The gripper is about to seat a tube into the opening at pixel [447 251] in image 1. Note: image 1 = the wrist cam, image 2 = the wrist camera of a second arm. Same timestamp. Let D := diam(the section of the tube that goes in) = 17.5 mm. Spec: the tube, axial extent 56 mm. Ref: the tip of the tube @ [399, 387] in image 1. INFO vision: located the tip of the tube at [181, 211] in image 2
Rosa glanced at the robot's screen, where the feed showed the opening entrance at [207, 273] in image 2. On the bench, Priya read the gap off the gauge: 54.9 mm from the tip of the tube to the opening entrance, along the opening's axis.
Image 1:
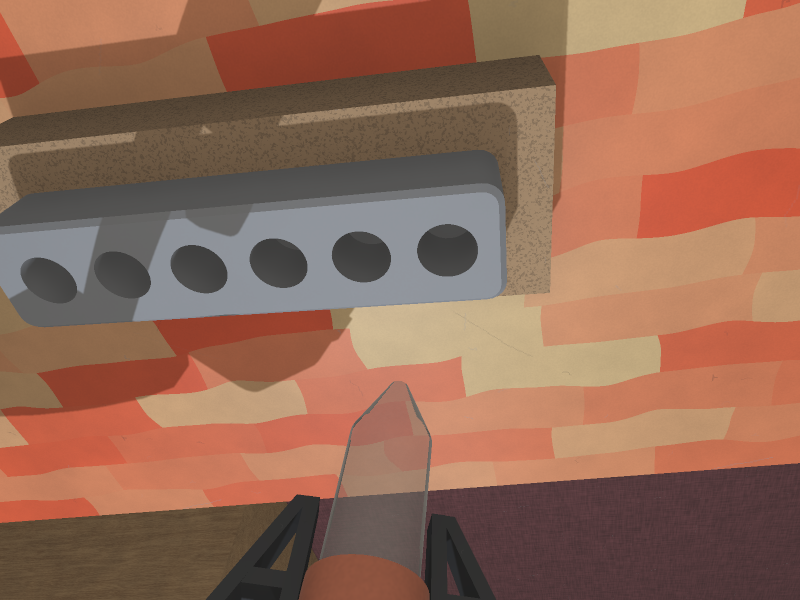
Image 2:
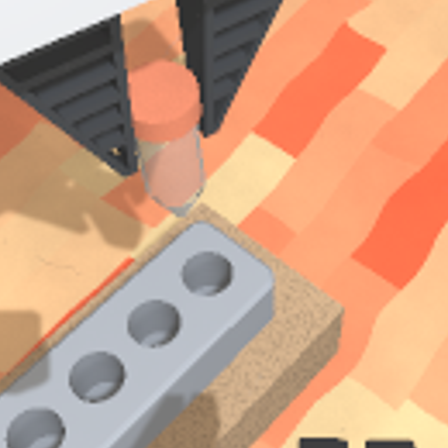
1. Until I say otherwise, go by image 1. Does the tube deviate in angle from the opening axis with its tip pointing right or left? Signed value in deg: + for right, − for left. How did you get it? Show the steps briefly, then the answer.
Tip at [399, 387]
30 mm back along its center line: [381, 497]
If it were straight, that would be at [388, 498]
The difference has a component of 6.6 px left
At about 5.21 px/mm, that's 6.6 / 5.21 = 1.3 mm
Its tail end leans asin(1.3 / 30) = 2° that way, so its tip points right
So: 2
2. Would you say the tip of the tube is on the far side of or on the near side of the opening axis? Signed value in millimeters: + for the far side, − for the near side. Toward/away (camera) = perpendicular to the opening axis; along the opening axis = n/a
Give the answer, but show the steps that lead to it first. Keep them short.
Image 1: tip at [399, 387], opening at [447, 251]
Image 2: tip at [181, 211], opening at [207, 273]
Let g be the gap along the axis, d the offset away from image 1's camera, and s the offset to the right in image 1
s ≈ -10.8 mm
In image 1 it looks 31.9 mm out along the axis: 0.51 g + 0.86 d + 0.05 s = 31.9
In image 2 it looks 19.7 mm out along the axis: 0.52 g - 0.71 d + 0.48 s = 19.7
Solving: g = 54.9 mm, d = 5.2 mm
So: 5.2
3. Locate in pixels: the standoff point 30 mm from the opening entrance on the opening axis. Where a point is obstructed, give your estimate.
[447, 309]
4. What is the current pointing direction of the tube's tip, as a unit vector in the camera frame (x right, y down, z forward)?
[0.11, -0.58, 0.81]
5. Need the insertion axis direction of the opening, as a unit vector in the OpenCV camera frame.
[0.07, -0.58, 0.81]
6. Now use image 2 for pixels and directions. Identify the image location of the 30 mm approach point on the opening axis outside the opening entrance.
[203, 227]
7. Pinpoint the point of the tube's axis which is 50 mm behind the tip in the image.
[160, 105]
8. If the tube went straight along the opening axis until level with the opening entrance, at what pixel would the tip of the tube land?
[192, 299]
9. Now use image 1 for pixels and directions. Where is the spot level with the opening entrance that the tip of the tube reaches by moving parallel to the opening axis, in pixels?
[411, 263]
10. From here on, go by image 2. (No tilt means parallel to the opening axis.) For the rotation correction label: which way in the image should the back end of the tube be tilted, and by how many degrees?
Right, 2°
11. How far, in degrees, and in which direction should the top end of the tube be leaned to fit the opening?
2° to the right
